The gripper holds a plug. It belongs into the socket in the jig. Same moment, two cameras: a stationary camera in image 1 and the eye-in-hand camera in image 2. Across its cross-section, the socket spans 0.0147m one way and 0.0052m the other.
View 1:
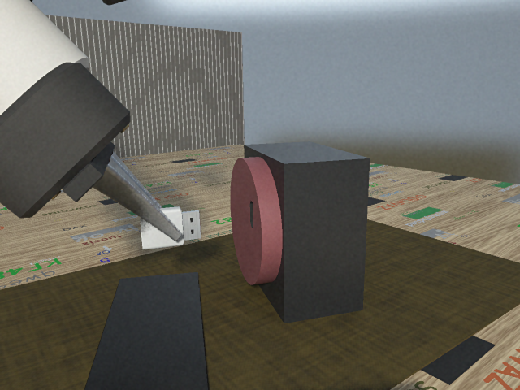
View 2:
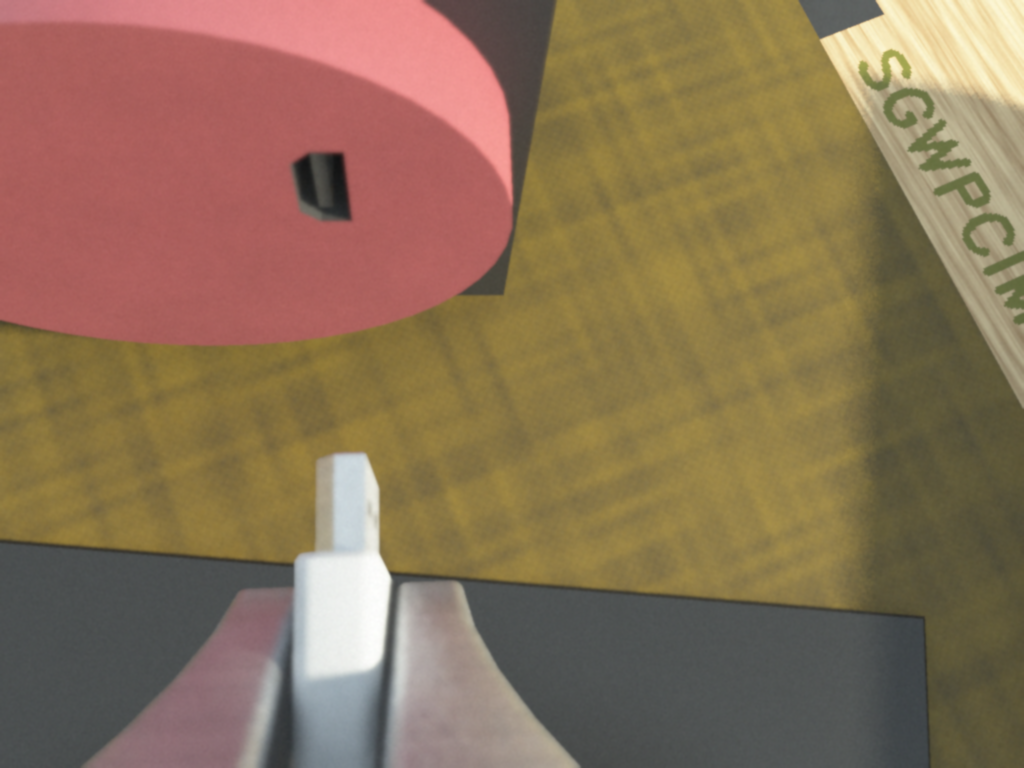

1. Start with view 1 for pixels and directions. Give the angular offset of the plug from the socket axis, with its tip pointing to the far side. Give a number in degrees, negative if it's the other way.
0
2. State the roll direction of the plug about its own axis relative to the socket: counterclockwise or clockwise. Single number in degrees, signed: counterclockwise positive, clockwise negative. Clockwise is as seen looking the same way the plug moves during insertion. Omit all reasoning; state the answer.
3
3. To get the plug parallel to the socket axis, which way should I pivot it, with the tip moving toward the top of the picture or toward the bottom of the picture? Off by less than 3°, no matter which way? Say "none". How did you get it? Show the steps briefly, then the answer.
Tip at (199, 223)
20 mm back along its center line: (159, 228)
If it were straight, that would be at (159, 227)
The difference has a component of 0.4 px toward the bottom of the picture
At about 2.02 px/mm, that's 0.4 / 2.02 = 0.2 mm
Its rear end leans asin(0.2 / 20) = 1° that way, so its tip points toward the top of the picture
=> none
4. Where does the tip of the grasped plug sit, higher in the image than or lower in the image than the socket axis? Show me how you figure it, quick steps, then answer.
Tip at (199, 223), socket at (251, 213)
Gap along the axis ≈ 27.9 mm
Pushed straight in, it lands at (252, 218)
Its miss has a component of 4.8 px toward the bottom of the picture
Scale that way ≈ 1.89 px/mm
Offset = 4.8 / 1.89 = 2.5 mm
=> lower
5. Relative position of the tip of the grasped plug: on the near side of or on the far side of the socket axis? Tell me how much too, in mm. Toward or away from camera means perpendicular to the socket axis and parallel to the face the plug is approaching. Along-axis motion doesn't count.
near side, 1.9 mm
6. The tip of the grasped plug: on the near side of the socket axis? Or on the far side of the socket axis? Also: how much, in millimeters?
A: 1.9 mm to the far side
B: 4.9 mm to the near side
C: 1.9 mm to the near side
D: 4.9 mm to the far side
C
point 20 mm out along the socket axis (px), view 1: (214, 217)
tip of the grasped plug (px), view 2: (347, 470)
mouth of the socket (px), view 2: (321, 188)
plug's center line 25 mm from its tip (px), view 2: (347, 753)
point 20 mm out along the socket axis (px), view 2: (319, 383)
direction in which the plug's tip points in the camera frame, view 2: [-0.04, -0.95, 0.30]
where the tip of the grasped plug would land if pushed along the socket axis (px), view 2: (349, 197)
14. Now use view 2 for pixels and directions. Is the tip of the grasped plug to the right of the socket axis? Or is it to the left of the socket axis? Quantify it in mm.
right, 2.7 mm
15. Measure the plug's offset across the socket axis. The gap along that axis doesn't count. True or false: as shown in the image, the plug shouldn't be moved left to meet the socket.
False
